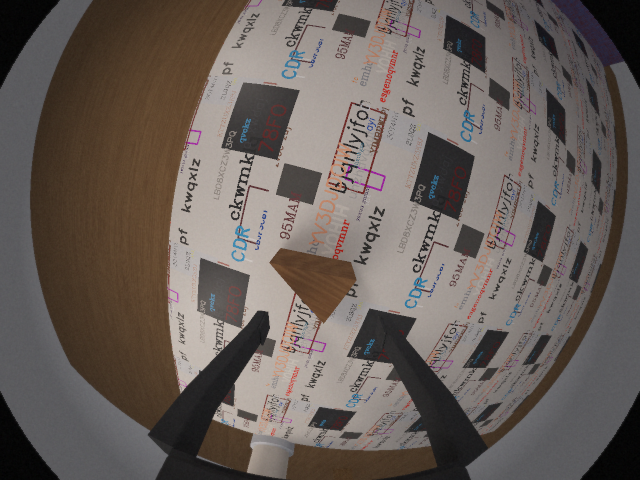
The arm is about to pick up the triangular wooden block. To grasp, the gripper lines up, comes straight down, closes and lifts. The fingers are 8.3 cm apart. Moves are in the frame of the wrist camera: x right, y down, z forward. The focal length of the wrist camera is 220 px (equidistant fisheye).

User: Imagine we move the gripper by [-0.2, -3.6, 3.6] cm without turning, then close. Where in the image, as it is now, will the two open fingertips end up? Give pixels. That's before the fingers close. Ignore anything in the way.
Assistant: [274, 268] and [366, 271]

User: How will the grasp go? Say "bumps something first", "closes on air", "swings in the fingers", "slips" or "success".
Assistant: success

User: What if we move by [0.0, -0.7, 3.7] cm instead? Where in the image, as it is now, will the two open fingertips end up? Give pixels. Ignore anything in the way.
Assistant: [277, 298] and [367, 301]

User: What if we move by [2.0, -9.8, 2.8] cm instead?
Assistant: [297, 198] and [391, 202]

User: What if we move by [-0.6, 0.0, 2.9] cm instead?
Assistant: [270, 308] and [362, 312]

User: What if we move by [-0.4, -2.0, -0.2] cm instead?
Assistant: [262, 295] and [374, 299]

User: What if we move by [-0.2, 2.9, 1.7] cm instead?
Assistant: [273, 342] and [367, 346]

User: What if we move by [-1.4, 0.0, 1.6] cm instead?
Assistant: [257, 312] and [355, 317]

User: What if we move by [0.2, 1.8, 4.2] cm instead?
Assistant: [281, 322] and [366, 324]

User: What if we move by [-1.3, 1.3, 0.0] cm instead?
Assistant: [254, 333] and [358, 339]
